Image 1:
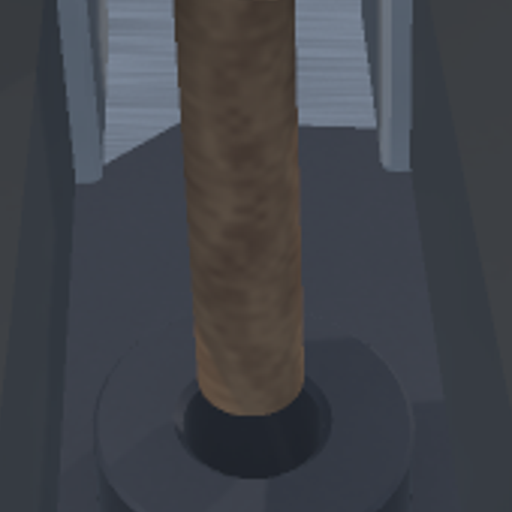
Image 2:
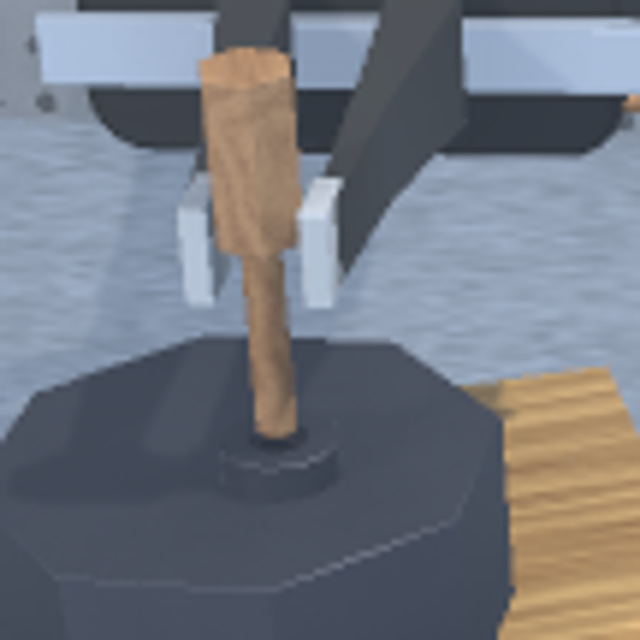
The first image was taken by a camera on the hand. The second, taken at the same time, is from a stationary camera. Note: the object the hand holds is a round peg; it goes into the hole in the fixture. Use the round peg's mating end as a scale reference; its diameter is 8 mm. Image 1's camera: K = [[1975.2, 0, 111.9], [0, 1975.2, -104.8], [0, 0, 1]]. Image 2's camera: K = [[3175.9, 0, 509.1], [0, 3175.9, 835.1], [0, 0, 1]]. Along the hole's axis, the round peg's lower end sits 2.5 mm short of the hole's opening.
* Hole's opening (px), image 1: [252, 417]
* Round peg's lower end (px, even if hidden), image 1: [251, 382]
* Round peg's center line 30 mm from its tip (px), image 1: [236, 67]
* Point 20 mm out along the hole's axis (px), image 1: [250, 218]
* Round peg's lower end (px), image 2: [277, 429]
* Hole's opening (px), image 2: [279, 437]
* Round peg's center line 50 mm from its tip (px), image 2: [256, 196]
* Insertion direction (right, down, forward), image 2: [0.06, 0.81, 0.59]
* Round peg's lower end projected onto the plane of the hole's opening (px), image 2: [278, 440]
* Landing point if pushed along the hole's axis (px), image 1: [251, 406]
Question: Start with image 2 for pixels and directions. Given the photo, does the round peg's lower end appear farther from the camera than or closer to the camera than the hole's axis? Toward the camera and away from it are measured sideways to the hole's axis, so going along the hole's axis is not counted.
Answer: Closer
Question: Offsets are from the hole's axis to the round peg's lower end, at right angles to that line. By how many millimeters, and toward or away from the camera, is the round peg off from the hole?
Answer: 1.1 mm toward the camera.
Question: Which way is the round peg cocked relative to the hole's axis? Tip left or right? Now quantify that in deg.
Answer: Left, 1 degree
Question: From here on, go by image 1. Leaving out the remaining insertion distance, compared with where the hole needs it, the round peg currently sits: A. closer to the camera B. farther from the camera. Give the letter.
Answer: B
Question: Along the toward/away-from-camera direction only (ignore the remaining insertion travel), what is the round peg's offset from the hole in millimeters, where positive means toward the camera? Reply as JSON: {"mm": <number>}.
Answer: {"mm": -1.1}
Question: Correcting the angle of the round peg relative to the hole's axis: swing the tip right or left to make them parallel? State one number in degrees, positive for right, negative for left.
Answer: -1
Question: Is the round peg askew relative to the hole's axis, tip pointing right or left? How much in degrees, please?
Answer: Right, 1 degree
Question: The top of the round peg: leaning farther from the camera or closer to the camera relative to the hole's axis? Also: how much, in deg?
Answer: 0 degrees
